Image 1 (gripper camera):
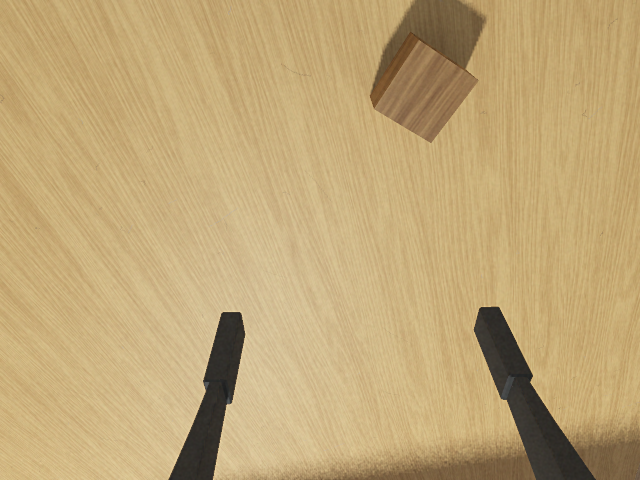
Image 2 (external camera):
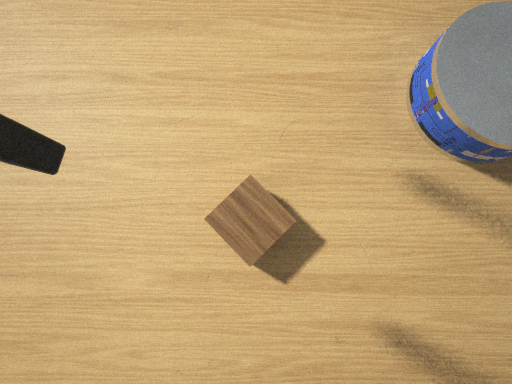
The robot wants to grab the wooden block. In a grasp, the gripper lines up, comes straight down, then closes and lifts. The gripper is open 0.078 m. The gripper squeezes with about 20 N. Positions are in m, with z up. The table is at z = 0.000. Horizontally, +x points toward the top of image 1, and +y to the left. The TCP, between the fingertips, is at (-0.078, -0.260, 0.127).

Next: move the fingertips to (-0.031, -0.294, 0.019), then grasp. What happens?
It's held firmly, and lifts cleanly.

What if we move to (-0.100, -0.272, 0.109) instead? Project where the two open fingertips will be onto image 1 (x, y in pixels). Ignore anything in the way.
(285, 330) and (480, 327)

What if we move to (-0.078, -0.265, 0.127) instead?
(258, 323) and (490, 318)

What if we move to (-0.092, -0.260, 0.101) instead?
(256, 300) and (449, 297)

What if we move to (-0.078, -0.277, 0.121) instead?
(293, 311) and (519, 306)
